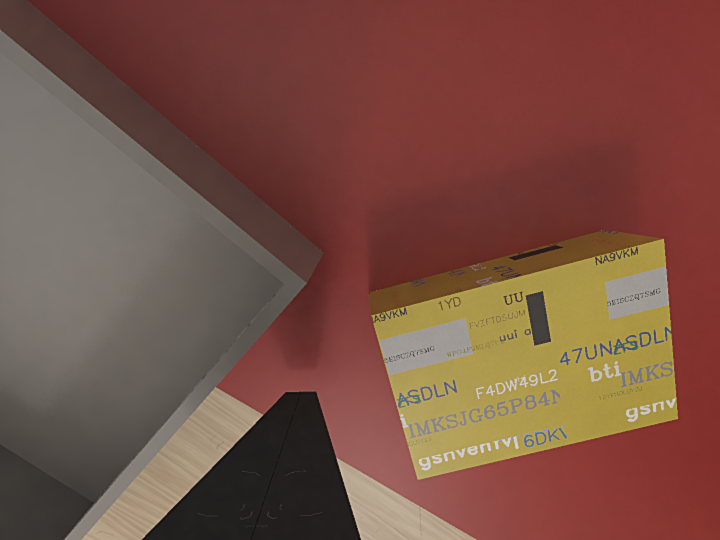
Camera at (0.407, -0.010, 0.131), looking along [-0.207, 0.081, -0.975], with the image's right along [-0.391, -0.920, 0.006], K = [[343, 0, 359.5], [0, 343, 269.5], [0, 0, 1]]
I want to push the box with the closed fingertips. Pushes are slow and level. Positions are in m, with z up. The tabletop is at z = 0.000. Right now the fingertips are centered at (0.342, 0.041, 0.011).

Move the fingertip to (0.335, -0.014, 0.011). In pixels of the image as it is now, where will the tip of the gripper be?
(440, 366)

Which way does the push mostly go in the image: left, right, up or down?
right

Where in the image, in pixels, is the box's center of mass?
(513, 351)

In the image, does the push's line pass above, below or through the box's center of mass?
Through it

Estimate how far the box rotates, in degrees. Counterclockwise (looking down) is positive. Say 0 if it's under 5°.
0

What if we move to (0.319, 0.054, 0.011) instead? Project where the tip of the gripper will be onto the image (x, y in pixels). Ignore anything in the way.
(297, 458)
